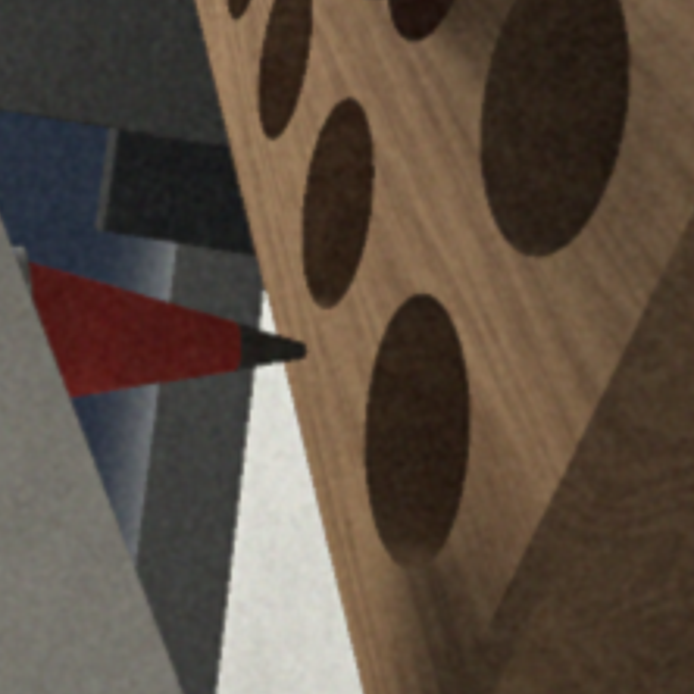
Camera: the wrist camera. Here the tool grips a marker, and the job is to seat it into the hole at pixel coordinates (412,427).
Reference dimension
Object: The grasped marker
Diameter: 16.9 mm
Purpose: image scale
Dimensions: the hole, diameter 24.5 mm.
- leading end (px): (304, 350)
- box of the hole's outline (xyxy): [364, 293, 470, 570]
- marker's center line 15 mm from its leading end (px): (161, 341)
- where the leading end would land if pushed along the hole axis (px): (360, 359)
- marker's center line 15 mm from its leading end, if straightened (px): (161, 328)

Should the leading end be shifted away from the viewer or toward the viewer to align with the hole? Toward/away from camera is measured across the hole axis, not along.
toward

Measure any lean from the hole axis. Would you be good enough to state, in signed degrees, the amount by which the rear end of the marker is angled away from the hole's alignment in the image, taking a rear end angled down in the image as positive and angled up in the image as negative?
+5°

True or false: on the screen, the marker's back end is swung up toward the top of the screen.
False
